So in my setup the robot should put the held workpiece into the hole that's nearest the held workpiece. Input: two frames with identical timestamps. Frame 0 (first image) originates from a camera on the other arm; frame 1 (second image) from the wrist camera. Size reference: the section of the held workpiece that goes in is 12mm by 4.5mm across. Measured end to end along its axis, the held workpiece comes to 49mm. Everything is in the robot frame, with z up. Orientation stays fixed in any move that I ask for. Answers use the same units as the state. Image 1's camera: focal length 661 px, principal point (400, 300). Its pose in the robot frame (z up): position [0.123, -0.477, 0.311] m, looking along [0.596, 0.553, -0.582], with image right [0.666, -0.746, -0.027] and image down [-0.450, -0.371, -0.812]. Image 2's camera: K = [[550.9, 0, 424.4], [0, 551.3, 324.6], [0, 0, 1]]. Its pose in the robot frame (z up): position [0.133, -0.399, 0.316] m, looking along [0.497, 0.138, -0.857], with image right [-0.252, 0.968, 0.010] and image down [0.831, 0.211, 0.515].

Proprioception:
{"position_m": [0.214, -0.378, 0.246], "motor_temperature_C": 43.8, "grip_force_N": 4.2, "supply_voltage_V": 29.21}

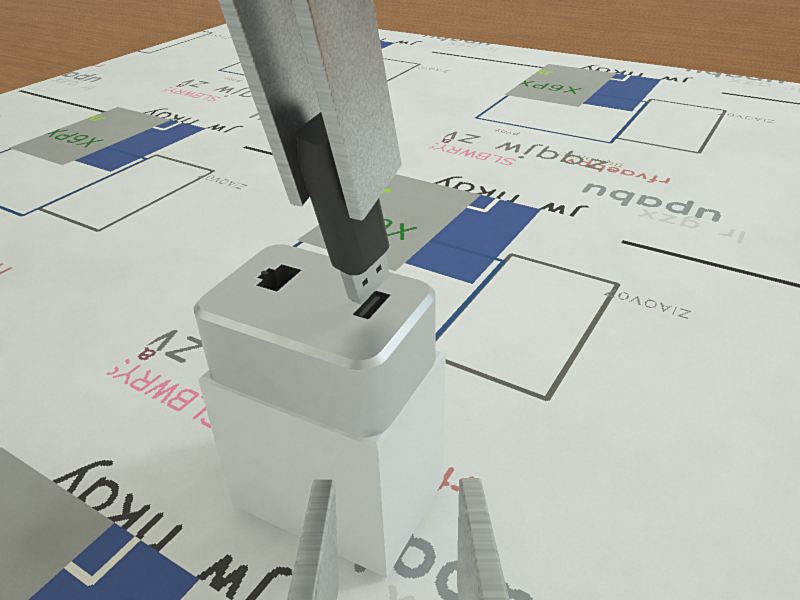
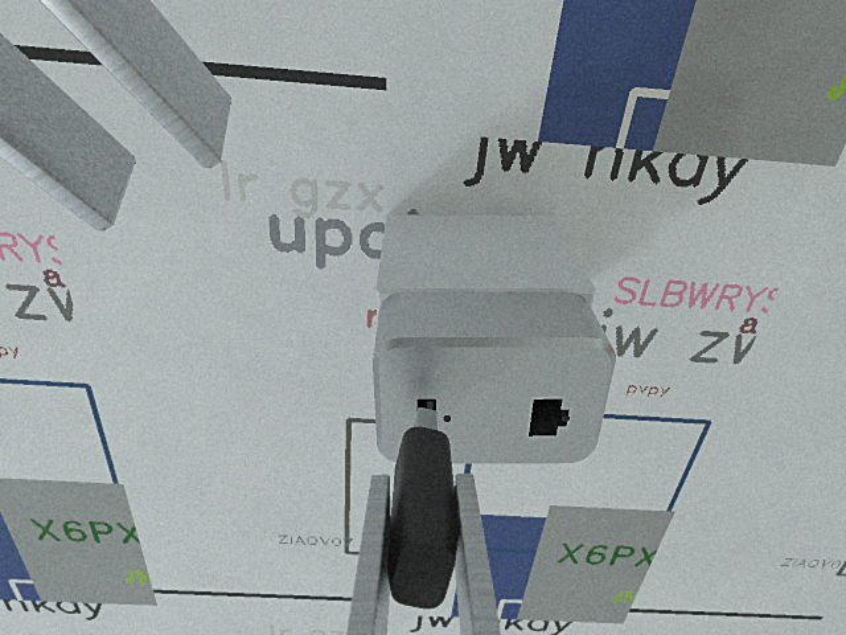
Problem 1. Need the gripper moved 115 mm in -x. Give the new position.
[0.099, -0.378, 0.246]
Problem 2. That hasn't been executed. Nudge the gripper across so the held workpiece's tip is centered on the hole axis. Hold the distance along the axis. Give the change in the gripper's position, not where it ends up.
[0.002, 0.002, 0.000]
